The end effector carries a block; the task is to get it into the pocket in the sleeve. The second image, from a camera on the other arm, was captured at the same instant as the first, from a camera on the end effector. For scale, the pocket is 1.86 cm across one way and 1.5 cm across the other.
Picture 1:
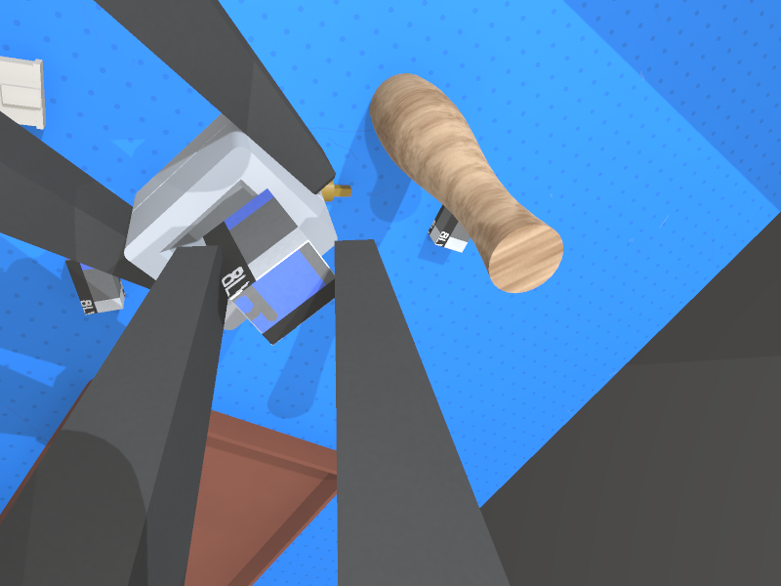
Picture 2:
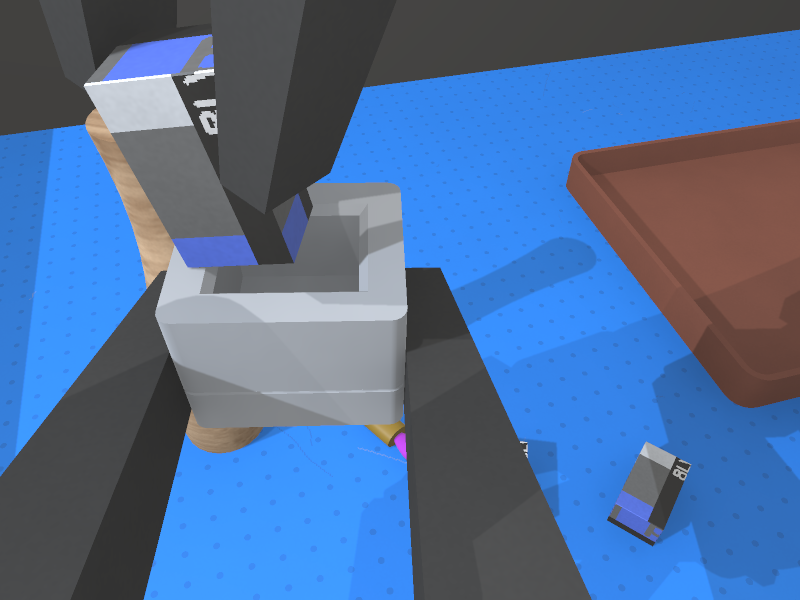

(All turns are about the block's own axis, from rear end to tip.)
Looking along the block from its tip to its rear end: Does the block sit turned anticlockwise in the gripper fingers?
no
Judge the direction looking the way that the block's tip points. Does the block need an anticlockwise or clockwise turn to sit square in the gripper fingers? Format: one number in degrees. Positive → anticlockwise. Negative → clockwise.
-30
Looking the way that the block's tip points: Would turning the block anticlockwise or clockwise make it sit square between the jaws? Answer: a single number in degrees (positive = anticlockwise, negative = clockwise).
-30
